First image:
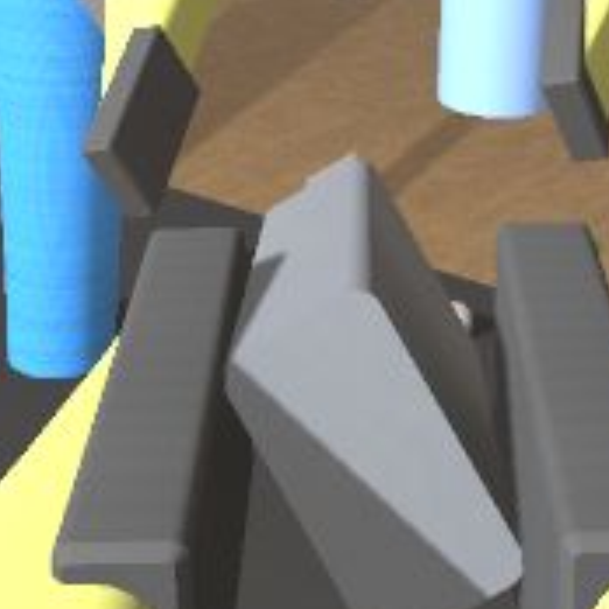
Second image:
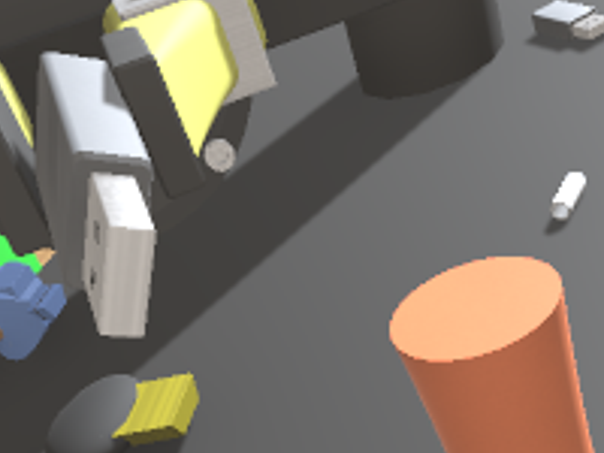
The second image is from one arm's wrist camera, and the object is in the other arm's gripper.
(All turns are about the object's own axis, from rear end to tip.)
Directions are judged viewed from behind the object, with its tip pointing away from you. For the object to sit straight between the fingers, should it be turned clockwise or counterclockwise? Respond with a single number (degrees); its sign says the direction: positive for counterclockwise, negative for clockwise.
-28.8
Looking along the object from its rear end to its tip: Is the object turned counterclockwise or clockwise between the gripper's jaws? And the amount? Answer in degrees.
Counterclockwise, 28.8°
